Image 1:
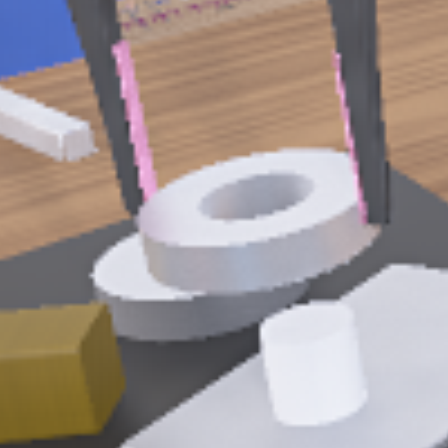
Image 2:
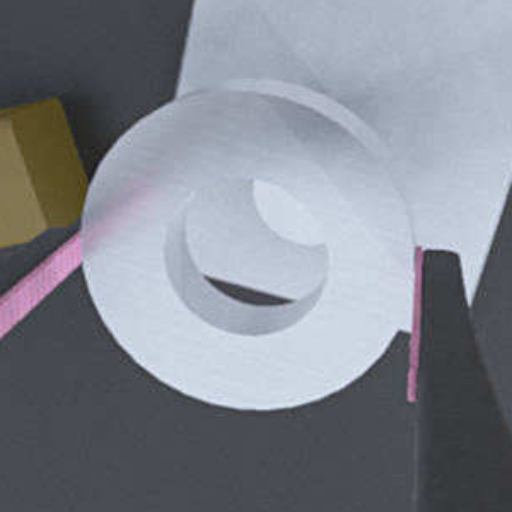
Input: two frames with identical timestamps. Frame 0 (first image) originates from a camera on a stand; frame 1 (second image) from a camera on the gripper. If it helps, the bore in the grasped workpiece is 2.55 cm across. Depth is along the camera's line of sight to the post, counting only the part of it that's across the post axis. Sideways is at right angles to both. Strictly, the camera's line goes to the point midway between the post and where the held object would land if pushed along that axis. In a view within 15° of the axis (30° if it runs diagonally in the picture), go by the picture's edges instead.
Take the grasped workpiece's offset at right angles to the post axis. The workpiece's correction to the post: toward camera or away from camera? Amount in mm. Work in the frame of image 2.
Toward camera, 4 mm.

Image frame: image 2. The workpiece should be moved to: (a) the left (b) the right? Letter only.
b
